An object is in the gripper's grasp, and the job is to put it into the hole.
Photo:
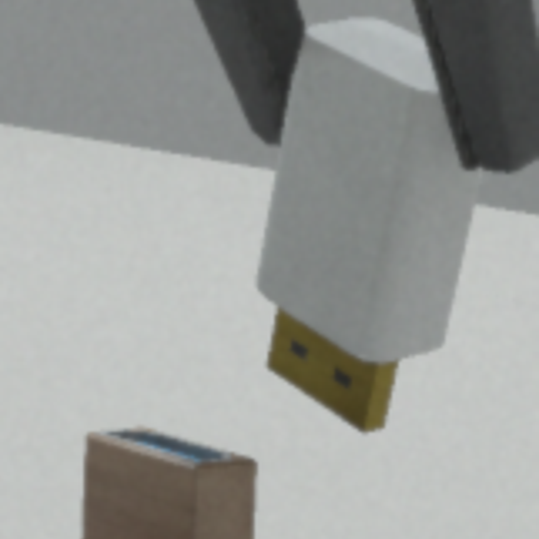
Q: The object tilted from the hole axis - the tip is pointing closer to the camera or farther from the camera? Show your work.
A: If it were straight, the object would be seen about 80° from end-on
It's seen about 62° from end-on
Its rear end leans 80 - 62 = 18° closer to the camera, so its tip points farther from the camera
Answer: farther
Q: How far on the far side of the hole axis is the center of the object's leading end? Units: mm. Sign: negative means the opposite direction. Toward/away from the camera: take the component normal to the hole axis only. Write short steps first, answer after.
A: Tip at (330, 397), hole at (169, 445)
Gap along the axis ≈ 6.5 mm
Pushed straight in, it lands at (327, 461)
Its miss has a component of 4.9 px closer to the camera
Scale that way ≈ 1.96 px/mm
Offset = 4.9 / 1.96 = 2.5 mm
Answer: -2.5
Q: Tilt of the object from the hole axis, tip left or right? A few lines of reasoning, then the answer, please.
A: Tip at (330, 397)
30 mm back along its center line: (386, 121)
If it were straight, that would be at (345, 96)
The difference has a component of 37.8 px right
At about 11.02 px/mm, that's 37.8 / 11.02 = 3.4 mm
Its rear end leans asin(3.4 / 30) = 7° that way, so its tip points left
Answer: left
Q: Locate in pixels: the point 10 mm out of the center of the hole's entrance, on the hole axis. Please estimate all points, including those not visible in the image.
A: (173, 348)
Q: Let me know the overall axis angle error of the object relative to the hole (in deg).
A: 19°
